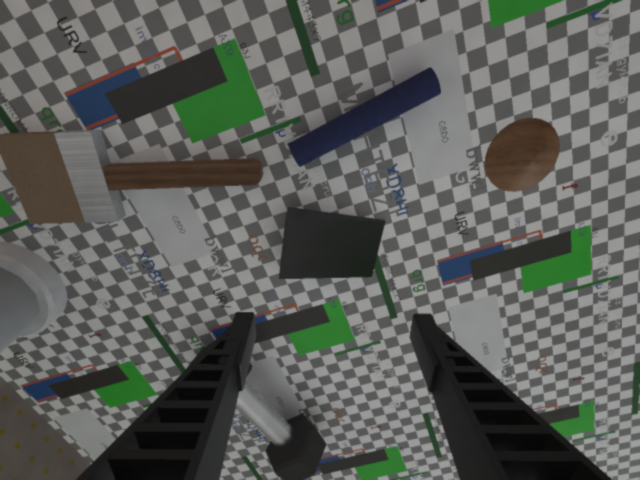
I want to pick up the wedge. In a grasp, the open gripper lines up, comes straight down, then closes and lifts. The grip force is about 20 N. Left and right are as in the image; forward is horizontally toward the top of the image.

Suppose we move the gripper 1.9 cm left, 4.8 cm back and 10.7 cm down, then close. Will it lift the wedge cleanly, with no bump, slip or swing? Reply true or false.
false

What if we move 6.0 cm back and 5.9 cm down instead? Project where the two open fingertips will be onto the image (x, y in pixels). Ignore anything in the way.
[274, 338] and [383, 339]

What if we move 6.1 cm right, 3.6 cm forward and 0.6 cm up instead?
[376, 270] and [550, 272]

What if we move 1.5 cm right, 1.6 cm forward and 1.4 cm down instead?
[285, 284] and [435, 286]

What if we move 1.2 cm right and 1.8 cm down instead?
[281, 304] and [423, 305]
